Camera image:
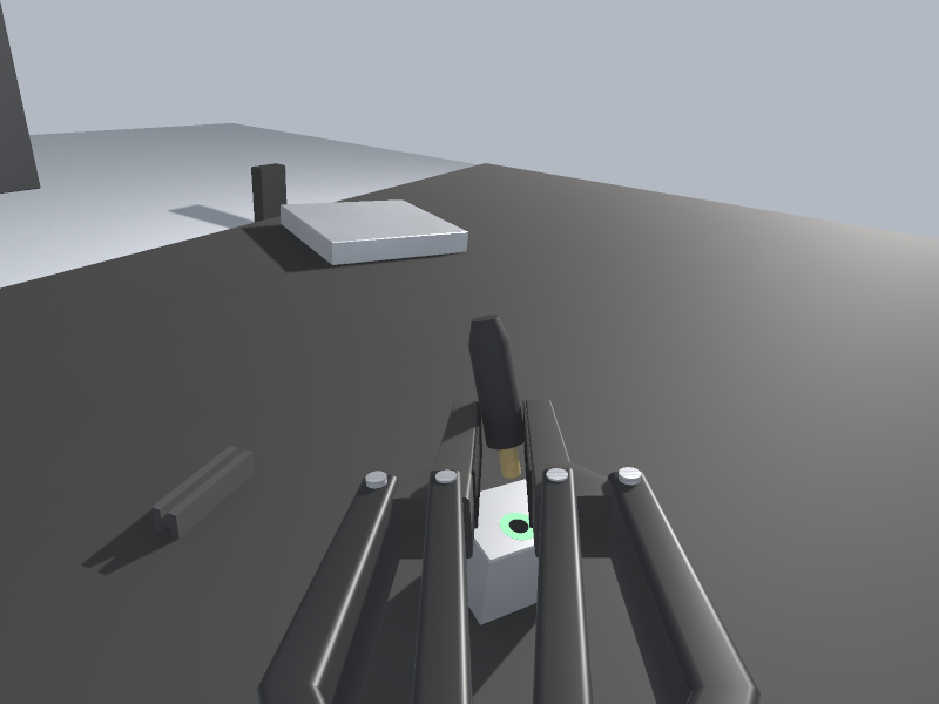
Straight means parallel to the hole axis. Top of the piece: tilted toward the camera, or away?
Away
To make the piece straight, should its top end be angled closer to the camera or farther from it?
It should be angled closer to the camera.
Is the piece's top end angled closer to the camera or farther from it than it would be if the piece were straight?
It's angled farther from the camera.
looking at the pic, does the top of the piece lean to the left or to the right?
left
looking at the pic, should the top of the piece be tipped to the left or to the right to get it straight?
right
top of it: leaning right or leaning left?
left
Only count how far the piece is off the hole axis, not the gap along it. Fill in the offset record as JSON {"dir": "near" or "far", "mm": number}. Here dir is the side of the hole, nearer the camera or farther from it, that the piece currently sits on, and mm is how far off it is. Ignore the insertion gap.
{"dir": "far", "mm": 5.9}
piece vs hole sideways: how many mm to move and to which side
4.2 mm, right
